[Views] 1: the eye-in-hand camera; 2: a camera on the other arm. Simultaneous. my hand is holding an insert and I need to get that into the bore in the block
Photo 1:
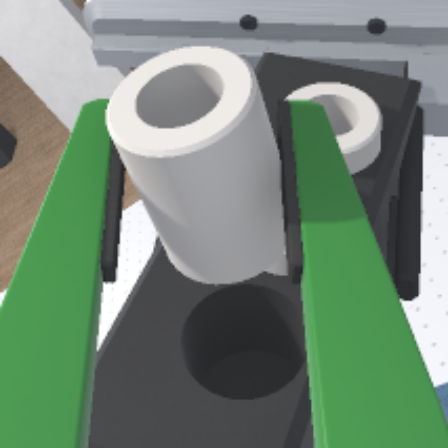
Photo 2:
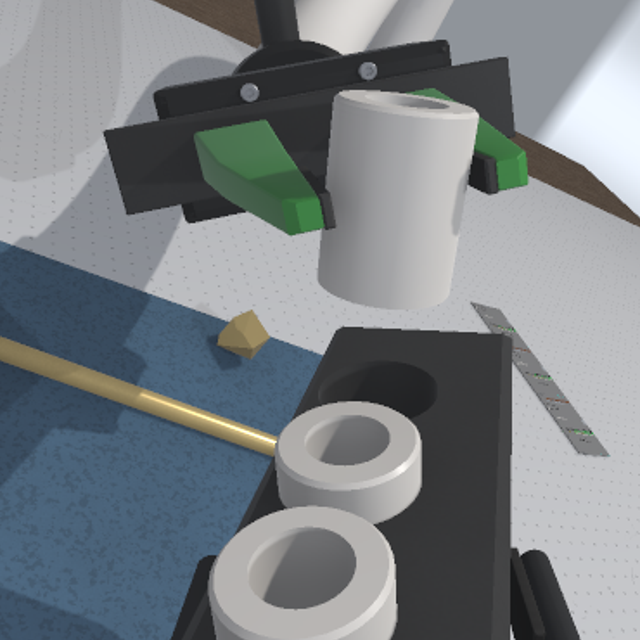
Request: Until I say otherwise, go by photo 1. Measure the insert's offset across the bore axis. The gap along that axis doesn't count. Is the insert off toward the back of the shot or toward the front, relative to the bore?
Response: Toward the back

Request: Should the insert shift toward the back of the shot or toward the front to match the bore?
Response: Toward the front

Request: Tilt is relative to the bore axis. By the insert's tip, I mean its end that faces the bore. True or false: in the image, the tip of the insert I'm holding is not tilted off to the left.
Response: True

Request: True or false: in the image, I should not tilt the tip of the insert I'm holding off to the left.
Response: False
